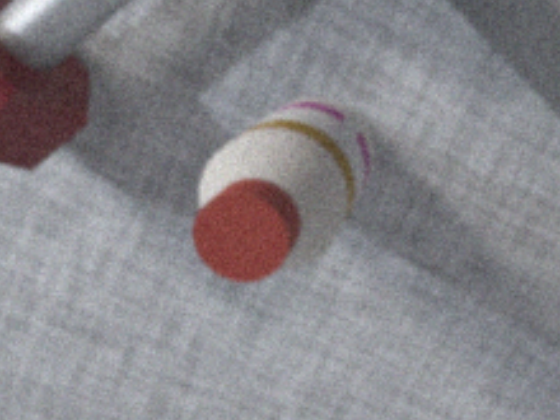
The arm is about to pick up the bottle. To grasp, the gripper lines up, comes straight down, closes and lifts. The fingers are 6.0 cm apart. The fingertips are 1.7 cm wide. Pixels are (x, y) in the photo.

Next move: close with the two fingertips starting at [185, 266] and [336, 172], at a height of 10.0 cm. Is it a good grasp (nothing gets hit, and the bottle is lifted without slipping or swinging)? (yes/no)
yes
